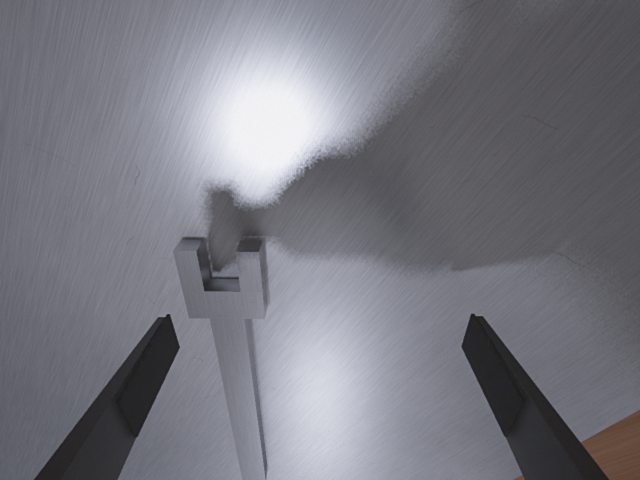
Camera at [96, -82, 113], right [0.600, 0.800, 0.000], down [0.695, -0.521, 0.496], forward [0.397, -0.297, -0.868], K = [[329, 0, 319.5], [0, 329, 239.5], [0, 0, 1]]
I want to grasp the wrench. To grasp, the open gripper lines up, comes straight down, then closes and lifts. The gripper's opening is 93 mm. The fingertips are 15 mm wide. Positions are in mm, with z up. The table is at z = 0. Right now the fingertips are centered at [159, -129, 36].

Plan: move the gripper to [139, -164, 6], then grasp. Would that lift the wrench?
Yes.

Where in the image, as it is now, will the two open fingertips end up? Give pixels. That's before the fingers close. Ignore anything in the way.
[110, 285] and [336, 285]

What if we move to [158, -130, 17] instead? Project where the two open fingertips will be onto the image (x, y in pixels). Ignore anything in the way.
[191, 293] and [441, 293]

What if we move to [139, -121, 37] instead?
[139, 284] and [462, 283]

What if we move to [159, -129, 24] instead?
[188, 305] and [452, 305]

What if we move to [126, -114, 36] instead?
[117, 234] and [463, 234]

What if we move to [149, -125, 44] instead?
[148, 326] and [474, 325]

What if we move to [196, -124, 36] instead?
[263, 386] and [519, 385]
